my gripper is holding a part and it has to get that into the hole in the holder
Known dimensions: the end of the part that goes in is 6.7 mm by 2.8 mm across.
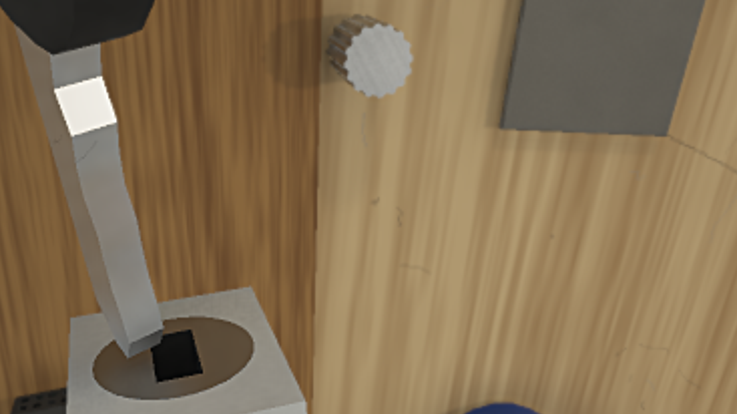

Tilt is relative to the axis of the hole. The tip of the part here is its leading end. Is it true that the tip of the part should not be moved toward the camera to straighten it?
No

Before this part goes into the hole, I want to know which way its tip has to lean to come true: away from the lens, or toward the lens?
Toward the lens

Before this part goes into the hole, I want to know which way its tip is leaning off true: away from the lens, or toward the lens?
Away from the lens

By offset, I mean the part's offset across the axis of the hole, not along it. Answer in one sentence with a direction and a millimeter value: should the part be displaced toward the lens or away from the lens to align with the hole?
It should be displaced 0.9 mm toward the lens.

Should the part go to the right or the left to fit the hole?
It should go to the right.

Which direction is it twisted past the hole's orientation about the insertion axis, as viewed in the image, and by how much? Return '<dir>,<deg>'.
counterclockwise,19

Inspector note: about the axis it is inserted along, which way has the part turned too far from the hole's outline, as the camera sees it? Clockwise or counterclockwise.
counterclockwise

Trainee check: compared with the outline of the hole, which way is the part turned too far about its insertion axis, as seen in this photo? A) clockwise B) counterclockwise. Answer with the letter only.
B
